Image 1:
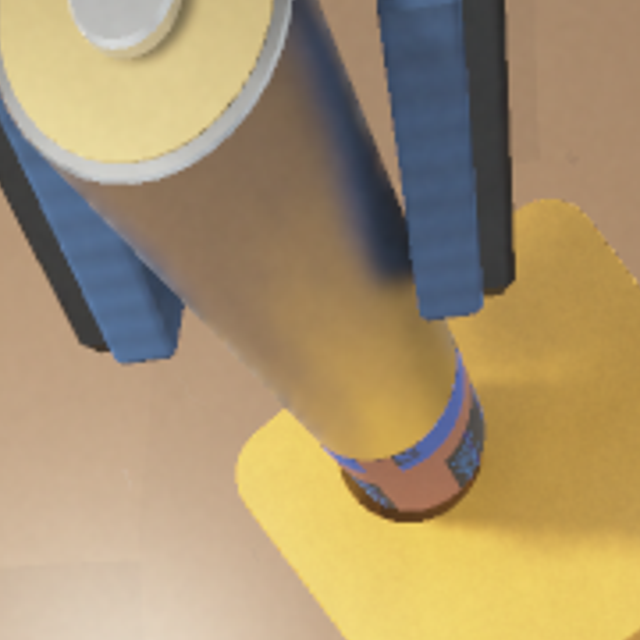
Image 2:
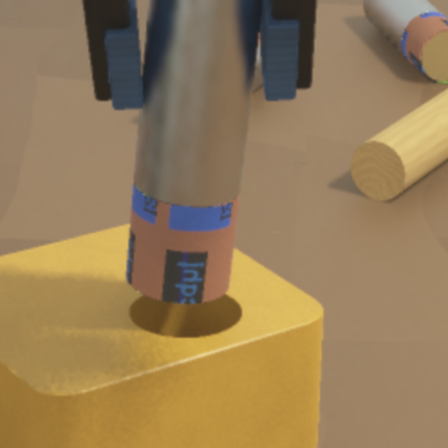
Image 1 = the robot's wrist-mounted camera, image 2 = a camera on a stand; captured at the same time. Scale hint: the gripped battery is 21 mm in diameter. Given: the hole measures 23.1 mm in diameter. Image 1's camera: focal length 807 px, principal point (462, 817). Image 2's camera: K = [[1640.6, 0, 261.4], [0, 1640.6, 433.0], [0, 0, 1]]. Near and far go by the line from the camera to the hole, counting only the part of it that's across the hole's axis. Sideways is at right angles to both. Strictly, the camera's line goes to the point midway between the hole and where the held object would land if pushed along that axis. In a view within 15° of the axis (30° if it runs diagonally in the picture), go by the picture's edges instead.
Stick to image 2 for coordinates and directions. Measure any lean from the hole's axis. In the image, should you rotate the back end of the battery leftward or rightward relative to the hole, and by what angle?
Leftward, 6°

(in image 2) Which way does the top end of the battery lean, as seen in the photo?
Right

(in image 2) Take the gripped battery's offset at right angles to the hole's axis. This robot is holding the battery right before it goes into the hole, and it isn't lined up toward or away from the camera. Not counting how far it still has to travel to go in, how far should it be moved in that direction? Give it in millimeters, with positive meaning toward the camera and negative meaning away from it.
+1 mm

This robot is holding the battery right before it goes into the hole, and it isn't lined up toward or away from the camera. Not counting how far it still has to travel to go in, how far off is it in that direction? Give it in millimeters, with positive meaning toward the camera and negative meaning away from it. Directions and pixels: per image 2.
-1 mm
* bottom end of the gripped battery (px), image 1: (414, 437)
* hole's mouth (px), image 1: (409, 446)
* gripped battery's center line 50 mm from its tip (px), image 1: (269, 212)
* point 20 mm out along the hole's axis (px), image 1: (385, 386)
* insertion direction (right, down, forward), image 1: [0.10, -0.07, 0.99]
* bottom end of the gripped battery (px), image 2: (177, 281)
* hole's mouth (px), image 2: (185, 311)
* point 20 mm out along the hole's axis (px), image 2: (185, 220)
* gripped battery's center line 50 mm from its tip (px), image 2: (202, 39)
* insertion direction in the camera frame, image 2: [-0.02, 0.86, 0.52]
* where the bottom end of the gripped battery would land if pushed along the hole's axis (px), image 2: (177, 308)
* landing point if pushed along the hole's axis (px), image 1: (421, 453)

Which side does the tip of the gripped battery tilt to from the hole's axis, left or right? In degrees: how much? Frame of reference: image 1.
right, 5 degrees

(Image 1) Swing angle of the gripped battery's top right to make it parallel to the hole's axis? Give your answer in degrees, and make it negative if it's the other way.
+5
